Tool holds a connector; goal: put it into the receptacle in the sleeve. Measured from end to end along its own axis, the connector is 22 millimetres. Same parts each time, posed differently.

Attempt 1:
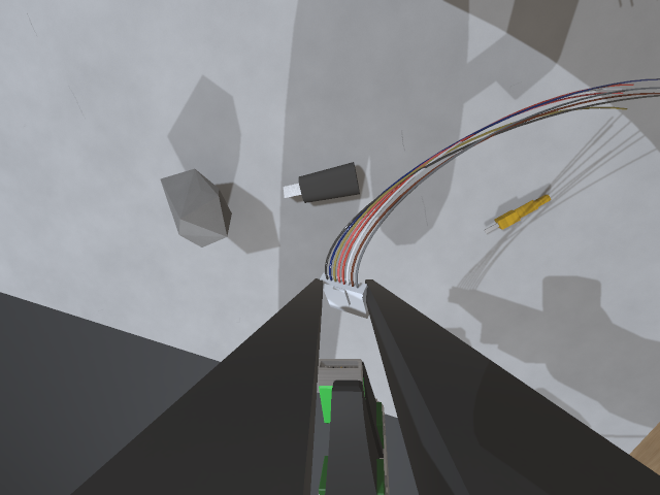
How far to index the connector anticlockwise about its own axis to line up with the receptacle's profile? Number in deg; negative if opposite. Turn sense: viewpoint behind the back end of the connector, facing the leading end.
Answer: 22.8
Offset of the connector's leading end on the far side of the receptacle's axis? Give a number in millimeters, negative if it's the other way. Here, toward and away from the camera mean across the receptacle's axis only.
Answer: 3
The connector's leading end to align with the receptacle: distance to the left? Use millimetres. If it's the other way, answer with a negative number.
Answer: 9
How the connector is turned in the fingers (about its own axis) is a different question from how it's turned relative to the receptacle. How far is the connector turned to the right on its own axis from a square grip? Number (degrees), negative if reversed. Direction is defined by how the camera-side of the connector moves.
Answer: -25.2
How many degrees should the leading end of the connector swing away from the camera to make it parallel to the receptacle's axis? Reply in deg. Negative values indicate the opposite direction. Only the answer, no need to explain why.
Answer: -27.9

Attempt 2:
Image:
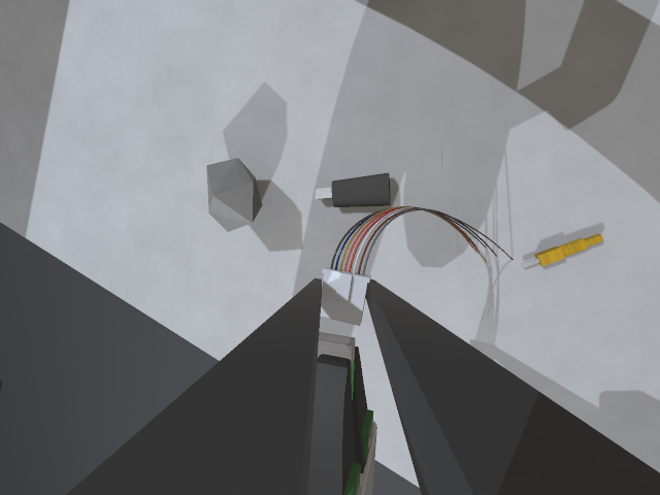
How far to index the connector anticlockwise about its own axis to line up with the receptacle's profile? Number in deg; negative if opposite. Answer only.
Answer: -2.7
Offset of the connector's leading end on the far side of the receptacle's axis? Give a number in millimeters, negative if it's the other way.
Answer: 1
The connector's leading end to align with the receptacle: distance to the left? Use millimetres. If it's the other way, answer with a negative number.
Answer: 4
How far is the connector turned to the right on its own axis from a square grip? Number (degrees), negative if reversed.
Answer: -14.1
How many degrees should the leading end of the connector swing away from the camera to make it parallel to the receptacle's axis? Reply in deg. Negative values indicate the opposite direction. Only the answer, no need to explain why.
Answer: -0.2

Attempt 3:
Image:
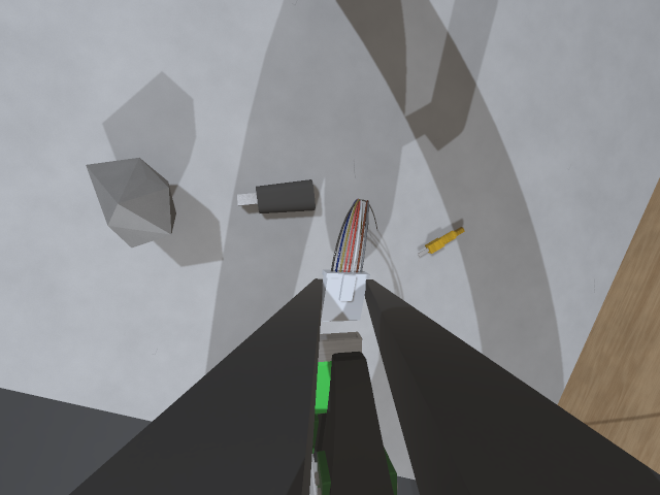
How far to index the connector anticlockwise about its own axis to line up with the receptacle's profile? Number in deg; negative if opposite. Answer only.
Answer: -13.3
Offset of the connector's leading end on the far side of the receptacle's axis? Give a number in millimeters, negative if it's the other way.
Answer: -5
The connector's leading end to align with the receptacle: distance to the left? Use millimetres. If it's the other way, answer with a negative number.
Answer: 1
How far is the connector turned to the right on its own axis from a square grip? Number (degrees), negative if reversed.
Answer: 22.5
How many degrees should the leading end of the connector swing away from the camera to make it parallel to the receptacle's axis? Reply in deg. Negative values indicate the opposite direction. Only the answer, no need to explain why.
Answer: -1.9

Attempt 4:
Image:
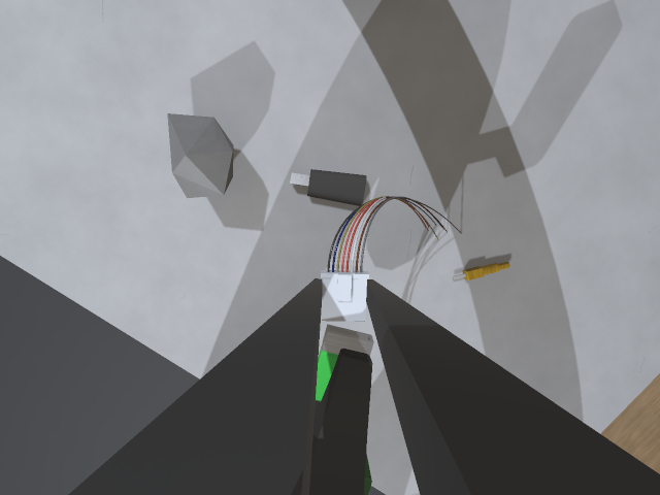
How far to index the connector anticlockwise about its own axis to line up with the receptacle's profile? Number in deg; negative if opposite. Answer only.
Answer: 0.0
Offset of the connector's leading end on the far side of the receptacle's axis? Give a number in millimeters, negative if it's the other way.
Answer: -6
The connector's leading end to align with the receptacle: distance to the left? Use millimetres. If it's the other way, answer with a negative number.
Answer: -5
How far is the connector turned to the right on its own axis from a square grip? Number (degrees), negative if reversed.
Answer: 0.0
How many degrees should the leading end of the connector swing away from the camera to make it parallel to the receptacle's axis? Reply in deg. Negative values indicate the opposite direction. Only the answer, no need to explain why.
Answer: -3.3

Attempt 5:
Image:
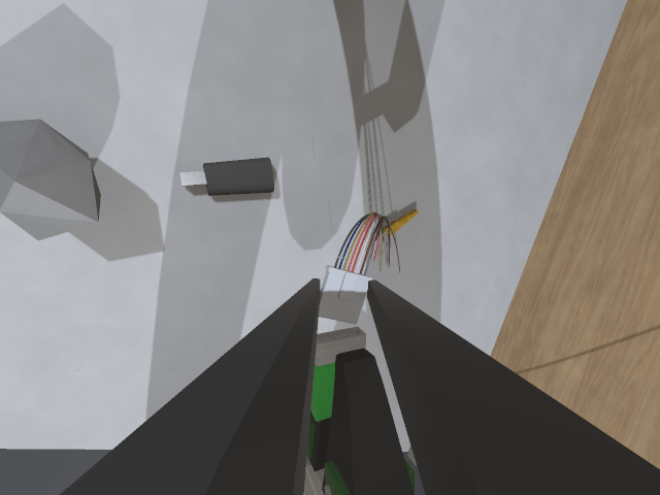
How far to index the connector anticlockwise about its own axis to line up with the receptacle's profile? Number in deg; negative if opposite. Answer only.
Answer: 8.4
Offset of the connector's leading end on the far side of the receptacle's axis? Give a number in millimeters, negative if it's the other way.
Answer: 7
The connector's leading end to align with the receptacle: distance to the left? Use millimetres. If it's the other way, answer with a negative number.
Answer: -2
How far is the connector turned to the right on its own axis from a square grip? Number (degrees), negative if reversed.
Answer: 15.3
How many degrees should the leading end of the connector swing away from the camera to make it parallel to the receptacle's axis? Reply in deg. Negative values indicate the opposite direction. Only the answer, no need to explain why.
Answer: 7.8

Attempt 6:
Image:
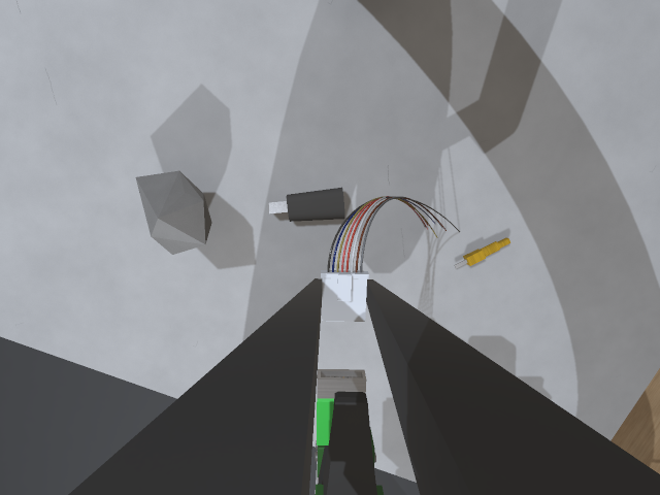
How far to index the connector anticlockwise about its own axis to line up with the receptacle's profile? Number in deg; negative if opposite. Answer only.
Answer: 0.0
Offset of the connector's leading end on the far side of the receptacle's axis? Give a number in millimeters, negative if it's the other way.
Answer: 0
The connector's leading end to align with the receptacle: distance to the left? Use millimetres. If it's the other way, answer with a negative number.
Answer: 0
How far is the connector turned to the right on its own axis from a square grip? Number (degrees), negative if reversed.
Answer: 0.0
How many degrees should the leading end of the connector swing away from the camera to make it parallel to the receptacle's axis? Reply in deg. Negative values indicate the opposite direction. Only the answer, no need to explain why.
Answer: 0.0

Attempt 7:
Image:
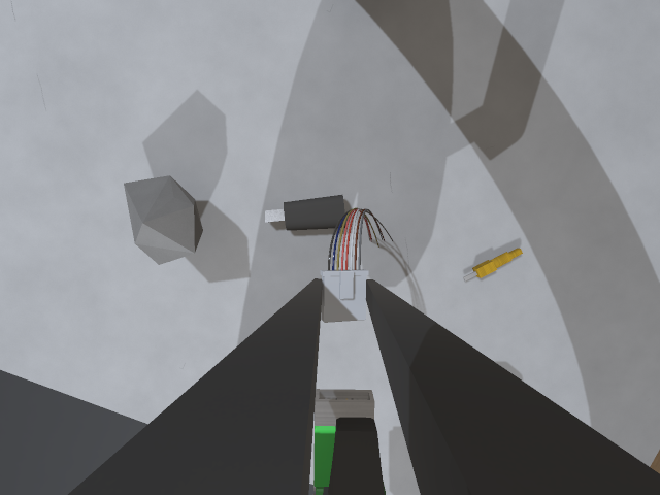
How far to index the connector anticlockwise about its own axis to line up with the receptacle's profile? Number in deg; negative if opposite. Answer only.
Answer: -15.7
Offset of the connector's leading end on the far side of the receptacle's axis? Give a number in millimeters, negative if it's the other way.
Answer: 18
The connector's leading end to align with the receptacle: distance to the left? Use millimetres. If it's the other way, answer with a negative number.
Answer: -1
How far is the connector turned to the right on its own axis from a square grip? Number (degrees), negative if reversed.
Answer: 15.7
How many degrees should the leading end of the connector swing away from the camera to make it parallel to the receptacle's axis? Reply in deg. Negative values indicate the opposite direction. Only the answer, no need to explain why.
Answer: 5.0

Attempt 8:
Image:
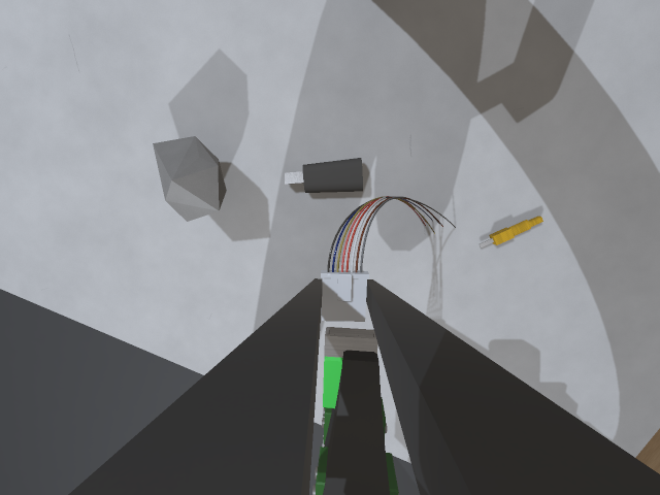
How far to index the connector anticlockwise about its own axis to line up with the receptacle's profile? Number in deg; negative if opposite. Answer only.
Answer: -4.0
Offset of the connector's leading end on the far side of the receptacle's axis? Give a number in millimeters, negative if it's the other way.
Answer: 5
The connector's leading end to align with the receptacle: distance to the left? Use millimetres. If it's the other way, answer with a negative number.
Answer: -4
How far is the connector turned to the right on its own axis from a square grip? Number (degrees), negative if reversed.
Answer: 0.0
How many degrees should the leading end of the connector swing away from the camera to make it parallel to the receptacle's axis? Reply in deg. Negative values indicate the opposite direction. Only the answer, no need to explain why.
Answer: 1.2
